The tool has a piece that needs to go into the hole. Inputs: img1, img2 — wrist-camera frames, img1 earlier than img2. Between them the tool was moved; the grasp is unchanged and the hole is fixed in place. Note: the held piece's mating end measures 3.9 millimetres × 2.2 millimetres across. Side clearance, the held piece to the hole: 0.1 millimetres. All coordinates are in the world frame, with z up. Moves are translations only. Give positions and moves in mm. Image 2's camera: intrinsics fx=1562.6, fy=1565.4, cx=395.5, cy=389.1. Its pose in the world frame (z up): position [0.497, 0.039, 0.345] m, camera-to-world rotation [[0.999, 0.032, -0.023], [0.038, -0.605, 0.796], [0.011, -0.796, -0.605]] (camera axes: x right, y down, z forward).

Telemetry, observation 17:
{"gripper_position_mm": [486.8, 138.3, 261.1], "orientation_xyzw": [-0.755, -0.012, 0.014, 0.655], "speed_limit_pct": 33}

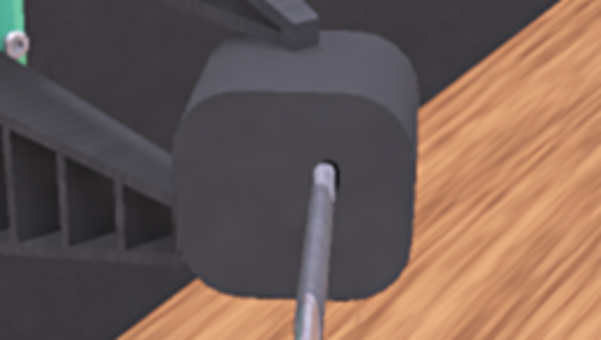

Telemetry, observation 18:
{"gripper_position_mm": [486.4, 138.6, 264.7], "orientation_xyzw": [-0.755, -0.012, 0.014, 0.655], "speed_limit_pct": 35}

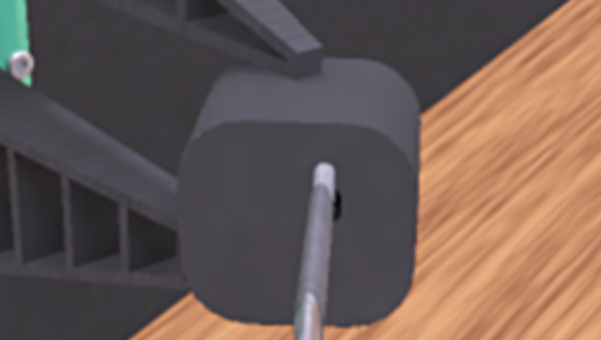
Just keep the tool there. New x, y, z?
[486.4, 138.6, 264.7]

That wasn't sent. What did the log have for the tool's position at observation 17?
[486.8, 138.3, 261.1]
